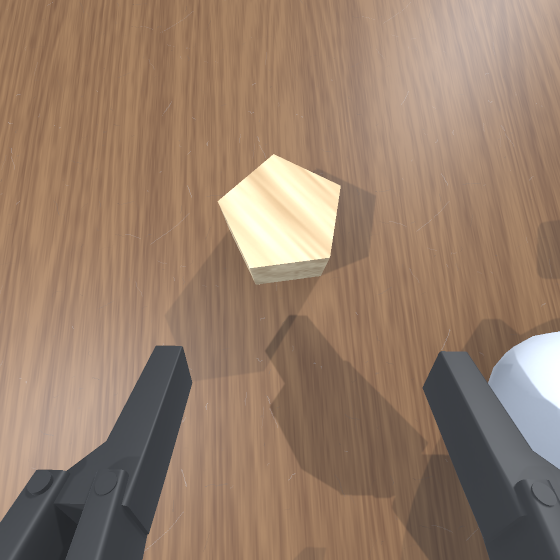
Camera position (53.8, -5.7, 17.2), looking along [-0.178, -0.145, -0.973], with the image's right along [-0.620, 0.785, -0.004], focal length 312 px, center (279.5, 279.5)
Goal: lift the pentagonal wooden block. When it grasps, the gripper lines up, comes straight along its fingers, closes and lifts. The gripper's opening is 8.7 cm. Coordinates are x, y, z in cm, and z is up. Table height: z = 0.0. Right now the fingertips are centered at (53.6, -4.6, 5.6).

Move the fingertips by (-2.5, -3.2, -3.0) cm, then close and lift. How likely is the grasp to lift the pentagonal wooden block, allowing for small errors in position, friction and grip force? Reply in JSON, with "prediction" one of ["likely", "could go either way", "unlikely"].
{"prediction": "unlikely"}
